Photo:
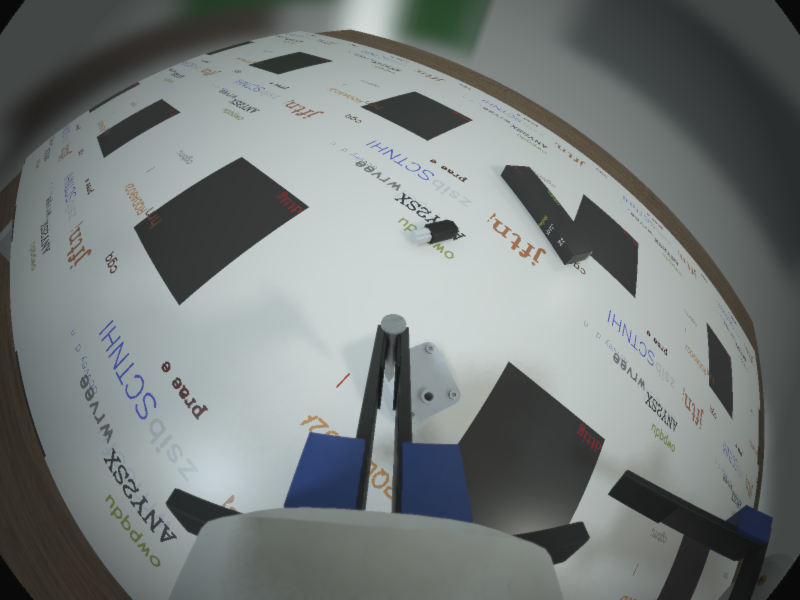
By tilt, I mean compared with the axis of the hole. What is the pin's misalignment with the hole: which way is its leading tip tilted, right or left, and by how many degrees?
Right, 7 degrees
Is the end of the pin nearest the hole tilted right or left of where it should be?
right
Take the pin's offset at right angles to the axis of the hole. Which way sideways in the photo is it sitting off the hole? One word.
left
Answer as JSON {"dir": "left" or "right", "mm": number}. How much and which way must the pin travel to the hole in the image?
{"dir": "right", "mm": 25}
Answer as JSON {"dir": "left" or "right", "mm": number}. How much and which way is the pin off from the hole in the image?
{"dir": "left", "mm": 25}
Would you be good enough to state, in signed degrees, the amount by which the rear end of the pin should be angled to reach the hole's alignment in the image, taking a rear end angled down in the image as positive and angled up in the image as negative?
+16°
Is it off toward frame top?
Yes
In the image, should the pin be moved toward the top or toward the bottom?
Bottom
